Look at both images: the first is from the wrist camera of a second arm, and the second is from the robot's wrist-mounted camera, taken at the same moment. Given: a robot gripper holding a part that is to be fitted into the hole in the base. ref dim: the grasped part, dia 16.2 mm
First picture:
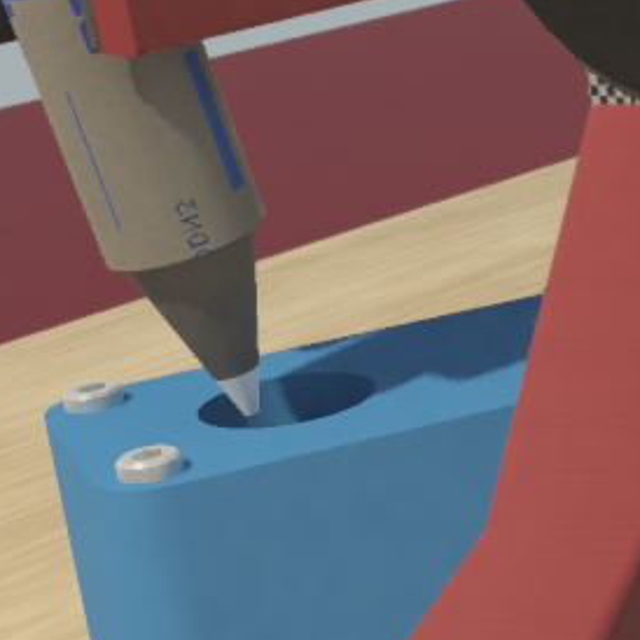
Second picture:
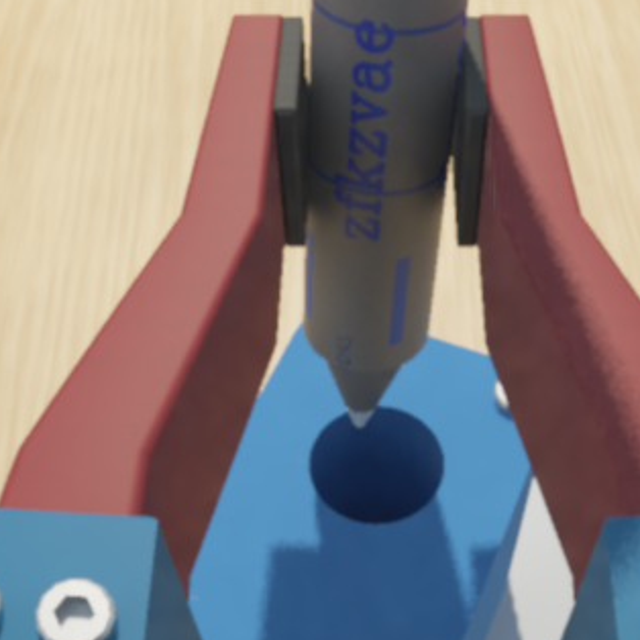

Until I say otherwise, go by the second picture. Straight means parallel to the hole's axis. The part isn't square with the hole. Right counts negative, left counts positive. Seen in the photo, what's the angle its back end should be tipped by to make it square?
4°
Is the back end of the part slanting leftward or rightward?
It slants rightward.
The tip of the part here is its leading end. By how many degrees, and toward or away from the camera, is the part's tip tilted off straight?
9 degrees, toward the camera.
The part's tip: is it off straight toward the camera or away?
Toward, by 9°.
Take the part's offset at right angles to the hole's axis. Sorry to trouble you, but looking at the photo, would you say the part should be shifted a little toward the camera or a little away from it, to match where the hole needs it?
toward
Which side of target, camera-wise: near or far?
Far.
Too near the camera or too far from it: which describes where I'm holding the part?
Too far from it.
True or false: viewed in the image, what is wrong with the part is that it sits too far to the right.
False
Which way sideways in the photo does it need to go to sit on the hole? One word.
right
